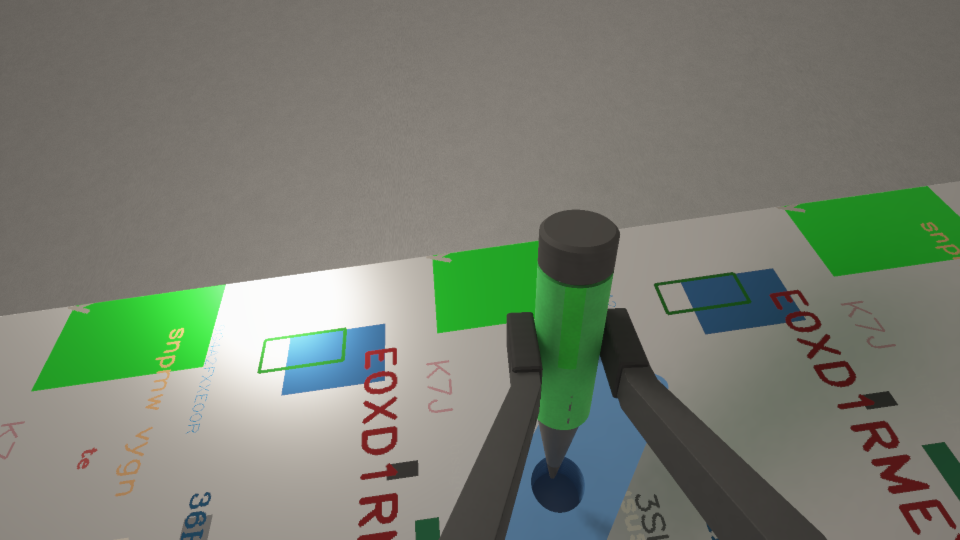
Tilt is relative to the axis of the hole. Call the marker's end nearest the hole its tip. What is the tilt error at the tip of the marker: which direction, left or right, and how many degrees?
Left, 2°
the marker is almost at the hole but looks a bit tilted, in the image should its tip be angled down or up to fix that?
its tip should be angled up.
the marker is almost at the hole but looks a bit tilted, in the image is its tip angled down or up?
its tip is angled down.
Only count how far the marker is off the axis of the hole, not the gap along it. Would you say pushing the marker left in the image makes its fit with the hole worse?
Yes
